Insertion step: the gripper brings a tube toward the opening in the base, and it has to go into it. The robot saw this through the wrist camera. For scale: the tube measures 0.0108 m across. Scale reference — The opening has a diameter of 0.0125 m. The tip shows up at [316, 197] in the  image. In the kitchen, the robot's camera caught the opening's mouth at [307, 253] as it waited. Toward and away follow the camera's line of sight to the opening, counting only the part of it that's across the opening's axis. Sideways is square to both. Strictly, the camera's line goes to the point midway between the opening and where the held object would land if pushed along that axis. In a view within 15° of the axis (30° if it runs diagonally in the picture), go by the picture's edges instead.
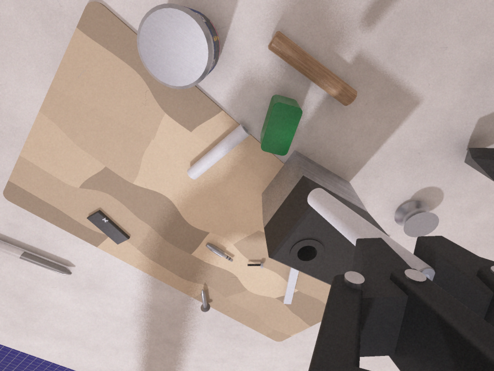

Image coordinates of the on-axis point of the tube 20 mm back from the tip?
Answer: [339, 215]

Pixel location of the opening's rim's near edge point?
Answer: [303, 246]

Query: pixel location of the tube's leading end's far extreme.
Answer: [319, 205]

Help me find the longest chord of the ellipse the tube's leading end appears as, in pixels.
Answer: 21 px

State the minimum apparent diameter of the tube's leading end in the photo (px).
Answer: 16 px

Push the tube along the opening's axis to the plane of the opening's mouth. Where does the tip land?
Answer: [312, 191]

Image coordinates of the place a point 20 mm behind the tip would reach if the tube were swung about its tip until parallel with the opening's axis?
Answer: [329, 218]

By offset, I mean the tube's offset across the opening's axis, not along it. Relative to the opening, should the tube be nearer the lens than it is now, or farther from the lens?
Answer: Farther

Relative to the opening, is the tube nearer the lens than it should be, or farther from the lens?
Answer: Nearer
